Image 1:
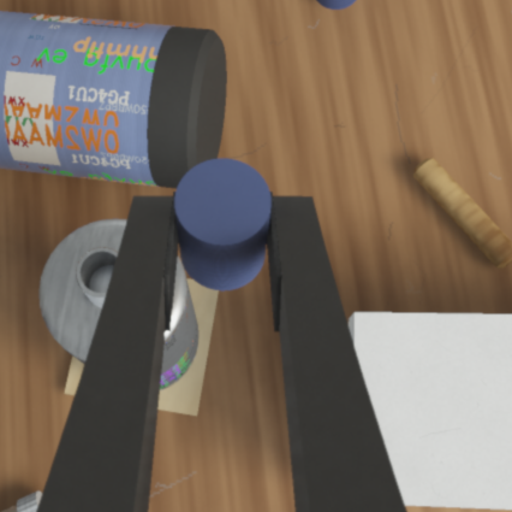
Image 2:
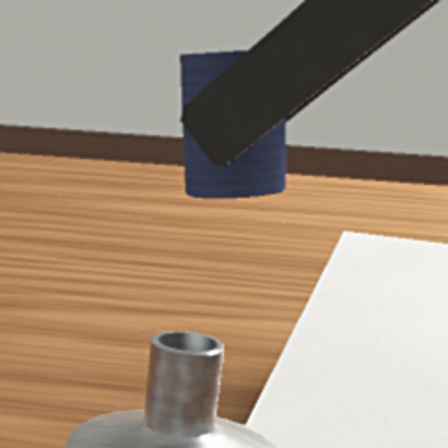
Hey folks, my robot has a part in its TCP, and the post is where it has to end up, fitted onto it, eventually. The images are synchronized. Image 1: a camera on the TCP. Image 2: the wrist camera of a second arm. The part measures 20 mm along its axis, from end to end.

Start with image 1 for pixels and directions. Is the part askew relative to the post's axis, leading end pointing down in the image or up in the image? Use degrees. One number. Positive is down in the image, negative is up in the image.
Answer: 9
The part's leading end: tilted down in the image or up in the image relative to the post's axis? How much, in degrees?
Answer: down, 9°
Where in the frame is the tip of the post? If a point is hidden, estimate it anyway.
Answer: (101, 271)
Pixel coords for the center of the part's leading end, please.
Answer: (222, 251)
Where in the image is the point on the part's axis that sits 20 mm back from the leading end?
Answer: (222, 200)
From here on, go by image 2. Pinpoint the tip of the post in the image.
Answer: (187, 341)
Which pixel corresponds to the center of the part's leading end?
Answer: (235, 192)
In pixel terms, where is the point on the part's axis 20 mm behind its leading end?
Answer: (232, 51)
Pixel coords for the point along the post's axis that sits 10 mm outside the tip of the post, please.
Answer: (195, 270)
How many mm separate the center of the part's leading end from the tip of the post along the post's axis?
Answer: 16.7 mm
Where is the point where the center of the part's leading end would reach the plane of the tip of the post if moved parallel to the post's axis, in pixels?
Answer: (222, 300)
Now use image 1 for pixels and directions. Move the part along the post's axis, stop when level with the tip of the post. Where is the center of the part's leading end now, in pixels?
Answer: (224, 272)
